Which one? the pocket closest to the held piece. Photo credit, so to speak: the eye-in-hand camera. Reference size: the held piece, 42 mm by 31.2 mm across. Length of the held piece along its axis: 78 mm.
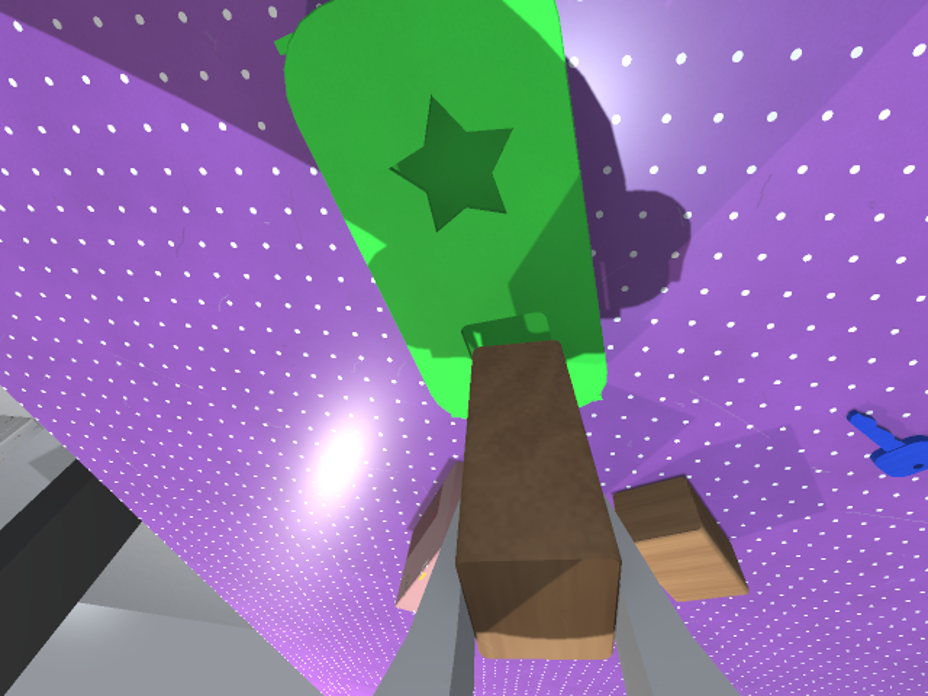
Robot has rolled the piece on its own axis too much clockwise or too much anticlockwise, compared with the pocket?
clockwise

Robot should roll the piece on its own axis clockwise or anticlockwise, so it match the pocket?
anticlockwise

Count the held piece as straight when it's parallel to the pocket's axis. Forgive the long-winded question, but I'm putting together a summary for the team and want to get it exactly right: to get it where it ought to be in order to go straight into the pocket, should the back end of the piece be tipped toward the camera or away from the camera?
Away

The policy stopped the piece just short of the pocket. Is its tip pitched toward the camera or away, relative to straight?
Its tip is pitched away from the camera.

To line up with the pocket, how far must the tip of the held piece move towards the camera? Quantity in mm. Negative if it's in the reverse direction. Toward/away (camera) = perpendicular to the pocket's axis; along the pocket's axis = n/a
2.6

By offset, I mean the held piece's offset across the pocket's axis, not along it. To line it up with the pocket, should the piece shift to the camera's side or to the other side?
the camera's side

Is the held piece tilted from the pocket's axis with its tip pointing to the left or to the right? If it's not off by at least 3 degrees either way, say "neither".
left

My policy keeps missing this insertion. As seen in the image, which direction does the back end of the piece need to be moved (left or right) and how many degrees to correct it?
Left, 4 degrees
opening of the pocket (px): (514, 363)
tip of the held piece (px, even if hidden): (520, 390)
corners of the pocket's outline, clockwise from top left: (458, 326), (544, 310), (564, 396), (489, 405)
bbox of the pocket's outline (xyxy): [458, 310, 564, 405]
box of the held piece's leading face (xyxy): [473, 340, 561, 432]
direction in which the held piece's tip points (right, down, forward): [0.06, -0.52, 0.85]
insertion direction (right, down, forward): [0.13, -0.62, 0.78]
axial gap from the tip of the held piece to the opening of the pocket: 12.6 mm
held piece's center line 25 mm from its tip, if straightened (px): (518, 443)
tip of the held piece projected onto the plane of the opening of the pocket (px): (520, 368)
